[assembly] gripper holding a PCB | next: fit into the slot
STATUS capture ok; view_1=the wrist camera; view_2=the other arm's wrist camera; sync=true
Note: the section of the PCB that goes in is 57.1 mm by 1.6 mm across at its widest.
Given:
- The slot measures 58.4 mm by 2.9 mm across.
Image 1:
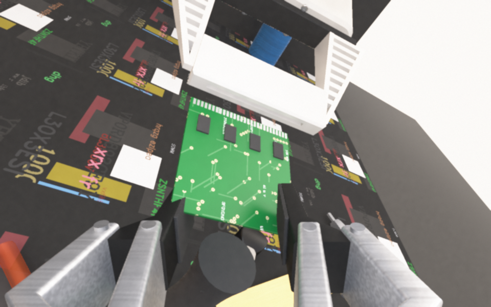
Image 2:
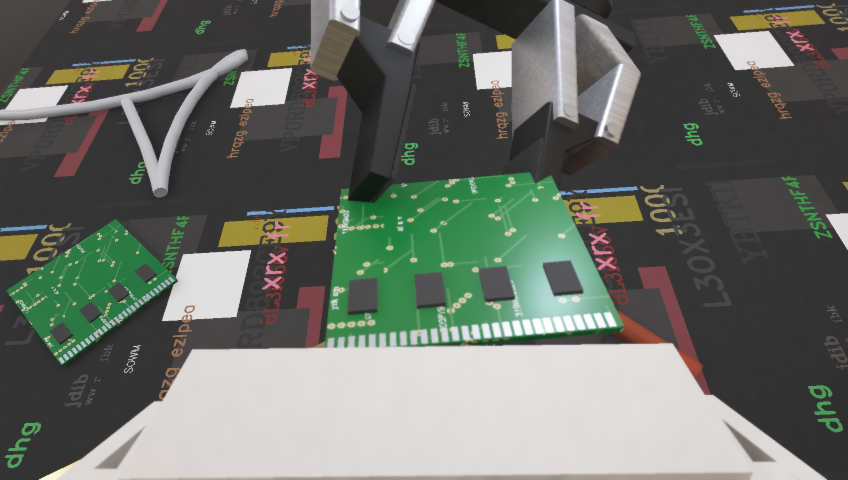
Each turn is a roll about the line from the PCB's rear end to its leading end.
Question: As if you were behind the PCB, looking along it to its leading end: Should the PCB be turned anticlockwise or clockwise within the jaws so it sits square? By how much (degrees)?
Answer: Anticlockwise, 29 deg
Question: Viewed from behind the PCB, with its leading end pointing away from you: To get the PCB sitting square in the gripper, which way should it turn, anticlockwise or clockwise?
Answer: Anticlockwise
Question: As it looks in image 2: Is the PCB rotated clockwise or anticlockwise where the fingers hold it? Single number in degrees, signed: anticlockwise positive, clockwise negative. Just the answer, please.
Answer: +29
